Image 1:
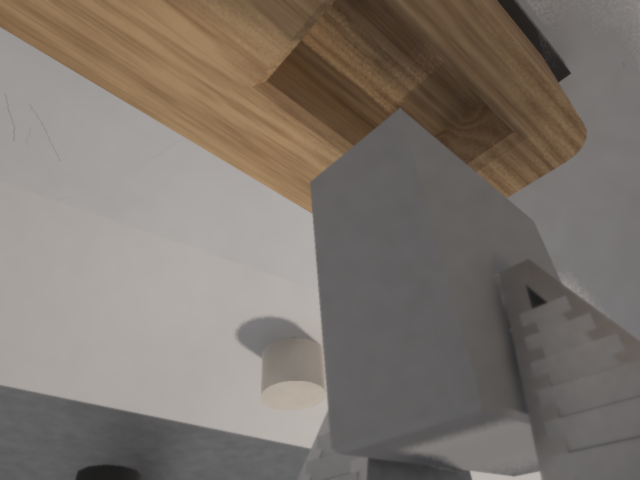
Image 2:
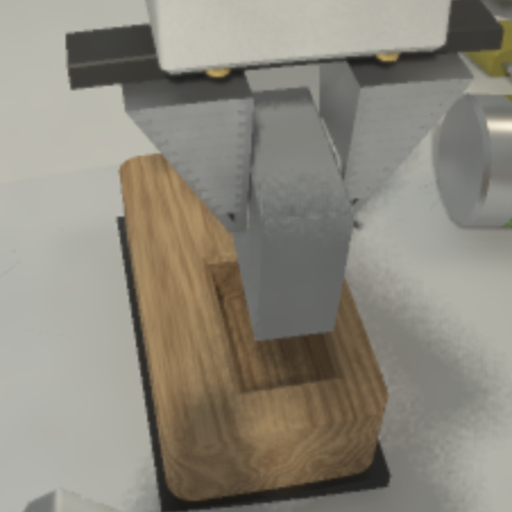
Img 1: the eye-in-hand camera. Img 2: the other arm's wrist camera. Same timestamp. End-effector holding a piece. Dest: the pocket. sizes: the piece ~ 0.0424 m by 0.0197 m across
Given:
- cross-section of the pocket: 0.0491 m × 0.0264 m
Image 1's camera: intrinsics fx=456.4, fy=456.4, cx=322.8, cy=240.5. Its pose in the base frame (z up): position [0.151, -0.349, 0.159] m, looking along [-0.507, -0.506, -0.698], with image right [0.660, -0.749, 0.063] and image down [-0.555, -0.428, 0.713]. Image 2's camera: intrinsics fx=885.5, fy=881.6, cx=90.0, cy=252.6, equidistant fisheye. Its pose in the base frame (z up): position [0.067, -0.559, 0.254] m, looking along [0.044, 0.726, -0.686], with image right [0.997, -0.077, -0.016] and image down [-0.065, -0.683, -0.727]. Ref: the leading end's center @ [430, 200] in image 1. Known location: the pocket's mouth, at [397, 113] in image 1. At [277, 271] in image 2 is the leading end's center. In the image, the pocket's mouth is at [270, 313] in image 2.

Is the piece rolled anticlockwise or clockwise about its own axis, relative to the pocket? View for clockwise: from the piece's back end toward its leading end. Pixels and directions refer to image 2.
Clockwise
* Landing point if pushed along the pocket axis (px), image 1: [414, 127]
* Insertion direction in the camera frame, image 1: [0.00, -0.76, 0.65]
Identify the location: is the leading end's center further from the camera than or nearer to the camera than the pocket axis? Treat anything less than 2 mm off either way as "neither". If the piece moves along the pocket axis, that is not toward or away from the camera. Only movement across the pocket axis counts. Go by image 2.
Nearer
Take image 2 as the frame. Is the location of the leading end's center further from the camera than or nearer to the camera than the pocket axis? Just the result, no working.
Nearer
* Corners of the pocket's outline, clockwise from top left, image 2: [208, 259], [294, 247], [338, 373], [240, 388]
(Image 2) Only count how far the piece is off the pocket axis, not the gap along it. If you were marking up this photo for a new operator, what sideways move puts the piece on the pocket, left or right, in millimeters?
Left, 1.5 mm
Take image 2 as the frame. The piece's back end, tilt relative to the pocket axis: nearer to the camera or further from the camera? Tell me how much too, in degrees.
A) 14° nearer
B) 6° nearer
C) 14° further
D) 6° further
B
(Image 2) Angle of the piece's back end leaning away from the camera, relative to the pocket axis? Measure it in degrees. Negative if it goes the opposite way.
-6
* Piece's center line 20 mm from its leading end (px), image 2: [282, 218]
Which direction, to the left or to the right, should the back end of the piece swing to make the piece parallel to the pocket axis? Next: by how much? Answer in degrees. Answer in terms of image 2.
2° left
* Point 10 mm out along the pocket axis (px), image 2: [271, 288]
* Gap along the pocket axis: 22.4 mm
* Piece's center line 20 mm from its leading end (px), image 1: [457, 294]
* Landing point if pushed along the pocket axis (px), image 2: [274, 327]
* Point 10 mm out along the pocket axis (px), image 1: [402, 142]
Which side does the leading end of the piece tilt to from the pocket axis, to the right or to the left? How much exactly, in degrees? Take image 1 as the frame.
3° left
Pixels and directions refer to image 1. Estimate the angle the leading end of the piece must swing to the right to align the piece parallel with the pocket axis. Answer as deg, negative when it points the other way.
+3
